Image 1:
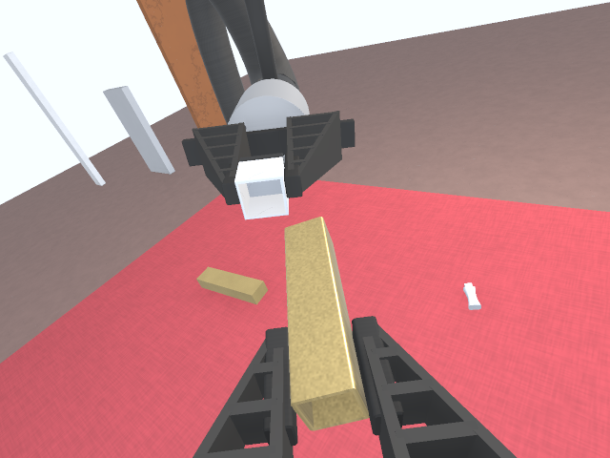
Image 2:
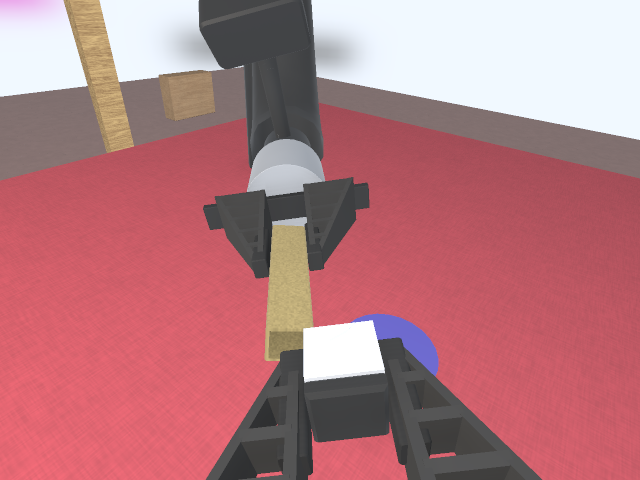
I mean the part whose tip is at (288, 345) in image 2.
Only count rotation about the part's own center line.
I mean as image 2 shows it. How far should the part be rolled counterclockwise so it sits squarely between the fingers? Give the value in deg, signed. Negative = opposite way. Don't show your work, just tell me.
+13
